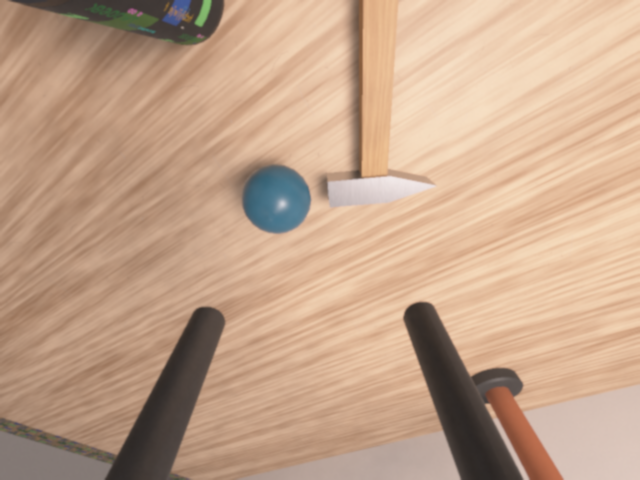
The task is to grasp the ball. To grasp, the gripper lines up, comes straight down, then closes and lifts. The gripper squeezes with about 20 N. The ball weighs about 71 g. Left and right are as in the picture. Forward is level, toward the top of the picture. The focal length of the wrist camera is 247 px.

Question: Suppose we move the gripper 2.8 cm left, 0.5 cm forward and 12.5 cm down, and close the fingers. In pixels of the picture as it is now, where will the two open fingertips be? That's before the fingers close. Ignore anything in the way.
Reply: (236, 195) and (328, 193)

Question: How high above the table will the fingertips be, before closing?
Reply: 3.7 cm

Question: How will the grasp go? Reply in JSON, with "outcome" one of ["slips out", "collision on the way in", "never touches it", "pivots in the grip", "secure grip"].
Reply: {"outcome": "secure grip"}
